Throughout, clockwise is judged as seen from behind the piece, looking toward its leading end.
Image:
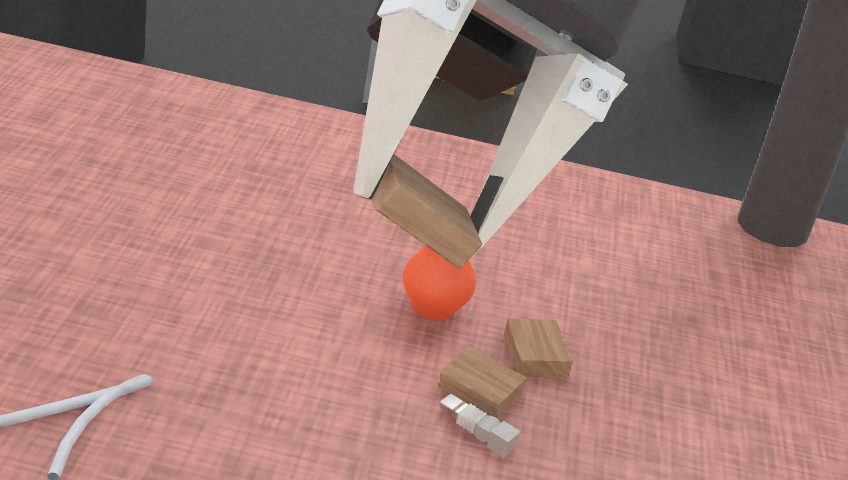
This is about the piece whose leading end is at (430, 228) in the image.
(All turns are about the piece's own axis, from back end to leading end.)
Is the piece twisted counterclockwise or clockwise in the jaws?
Counterclockwise
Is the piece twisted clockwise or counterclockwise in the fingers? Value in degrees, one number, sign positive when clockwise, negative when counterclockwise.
-8.1
